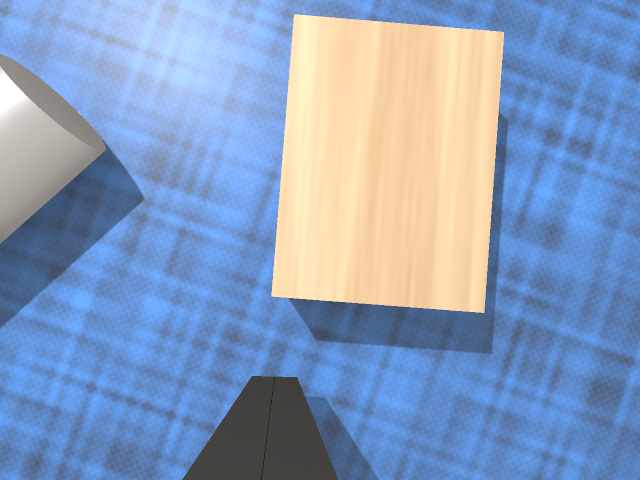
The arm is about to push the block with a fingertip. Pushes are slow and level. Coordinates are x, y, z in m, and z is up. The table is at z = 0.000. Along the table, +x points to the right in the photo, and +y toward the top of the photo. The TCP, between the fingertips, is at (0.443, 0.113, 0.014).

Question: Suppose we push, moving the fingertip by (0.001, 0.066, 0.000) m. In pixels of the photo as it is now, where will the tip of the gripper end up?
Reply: (279, 157)

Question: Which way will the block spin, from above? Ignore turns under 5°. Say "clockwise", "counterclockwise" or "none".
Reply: clockwise
